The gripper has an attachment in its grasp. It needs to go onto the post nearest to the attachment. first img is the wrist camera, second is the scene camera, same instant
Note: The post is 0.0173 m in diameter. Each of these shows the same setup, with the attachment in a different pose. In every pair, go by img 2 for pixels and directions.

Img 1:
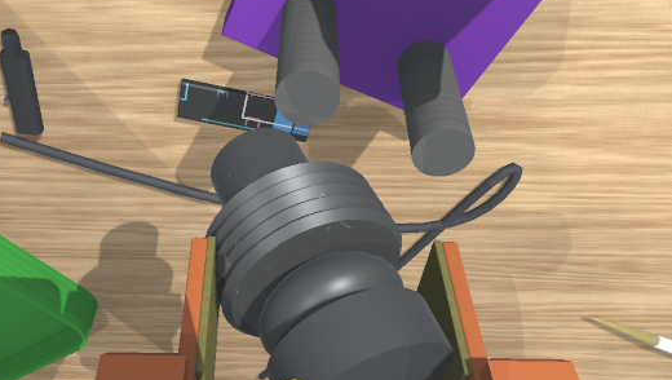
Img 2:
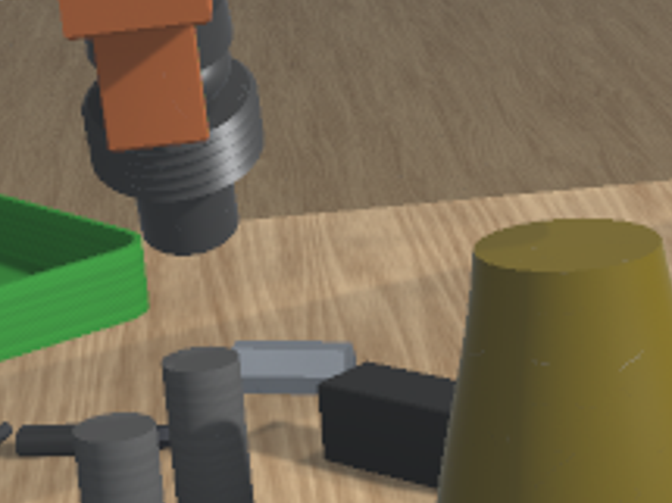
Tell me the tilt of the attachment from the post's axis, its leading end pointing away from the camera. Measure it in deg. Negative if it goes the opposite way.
23
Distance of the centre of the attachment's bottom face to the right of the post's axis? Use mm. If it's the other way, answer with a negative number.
0.9
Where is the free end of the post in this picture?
[200, 358]
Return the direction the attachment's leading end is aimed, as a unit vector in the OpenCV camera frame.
[0.16, 0.81, 0.56]

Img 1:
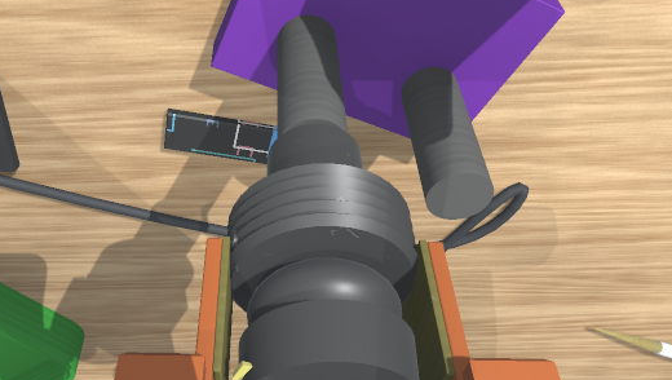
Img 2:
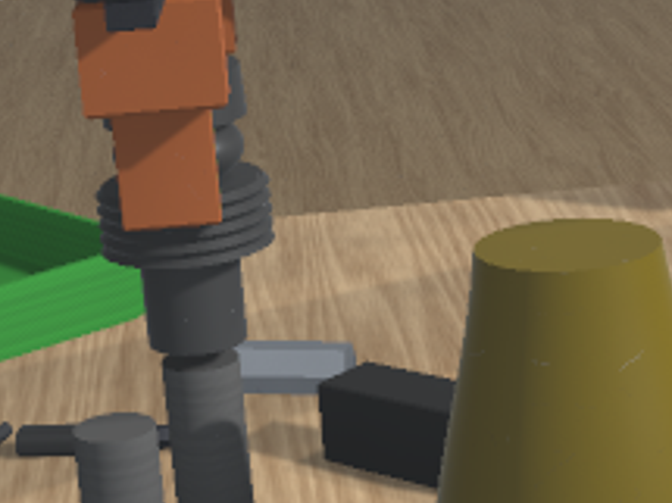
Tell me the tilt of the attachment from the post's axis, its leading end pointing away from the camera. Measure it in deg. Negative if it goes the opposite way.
0
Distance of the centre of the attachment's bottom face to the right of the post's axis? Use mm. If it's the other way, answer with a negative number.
0.0
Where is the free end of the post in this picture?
[200, 358]
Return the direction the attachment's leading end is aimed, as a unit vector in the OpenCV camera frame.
[0.11, 0.98, 0.19]

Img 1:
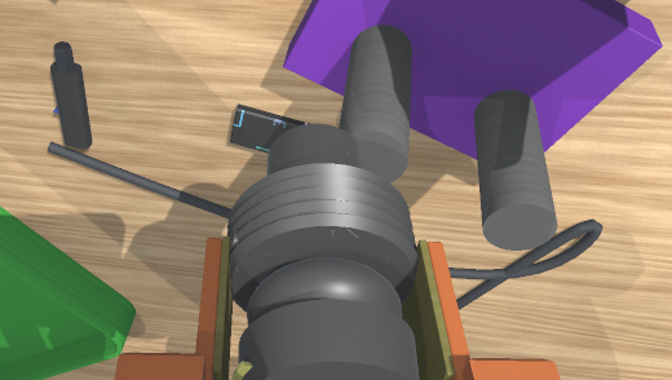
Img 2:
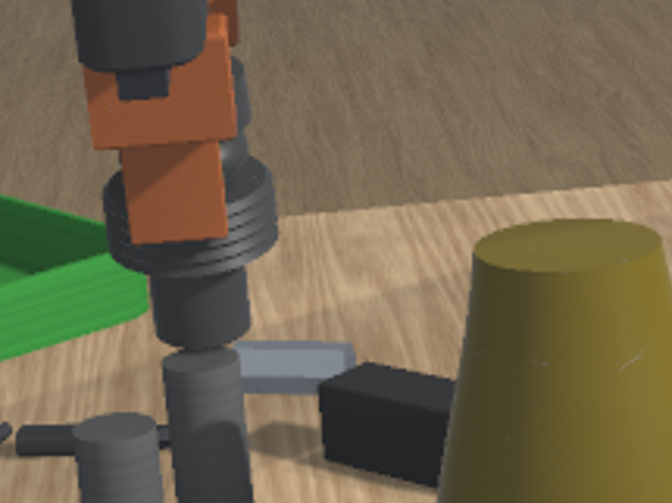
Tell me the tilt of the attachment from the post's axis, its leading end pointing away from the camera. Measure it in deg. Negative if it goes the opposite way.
10
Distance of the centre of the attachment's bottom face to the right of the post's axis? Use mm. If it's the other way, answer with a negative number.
1.4
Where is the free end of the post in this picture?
[200, 358]
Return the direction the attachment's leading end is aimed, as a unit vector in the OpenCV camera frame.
[0.12, 0.93, 0.35]

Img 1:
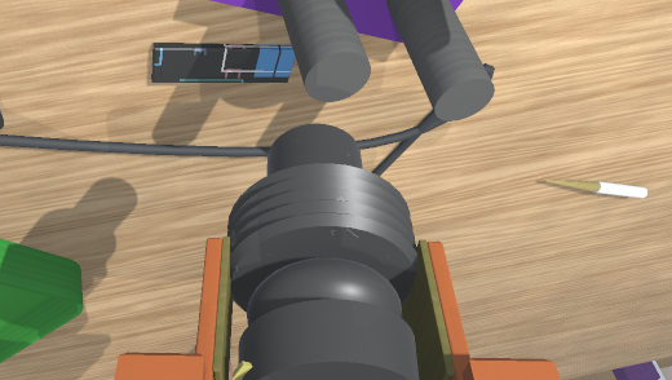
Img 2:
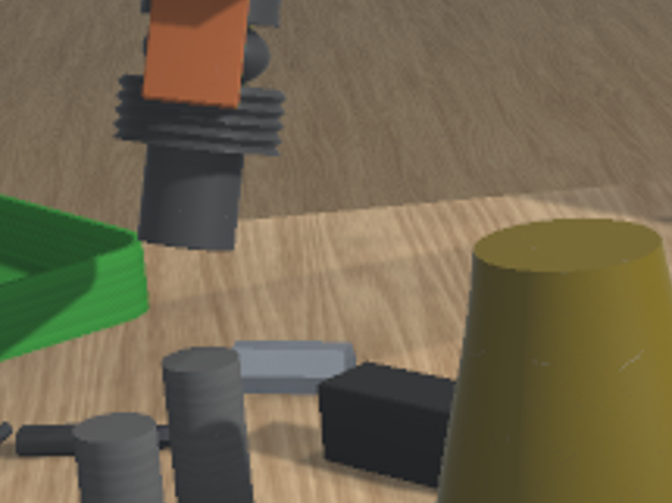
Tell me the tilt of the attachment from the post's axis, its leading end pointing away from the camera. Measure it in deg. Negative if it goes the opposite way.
-11
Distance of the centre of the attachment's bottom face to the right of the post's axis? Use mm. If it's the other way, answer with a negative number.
-0.6
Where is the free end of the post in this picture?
[200, 358]
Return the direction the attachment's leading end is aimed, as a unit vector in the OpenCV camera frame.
[-0.10, 0.99, 0.01]
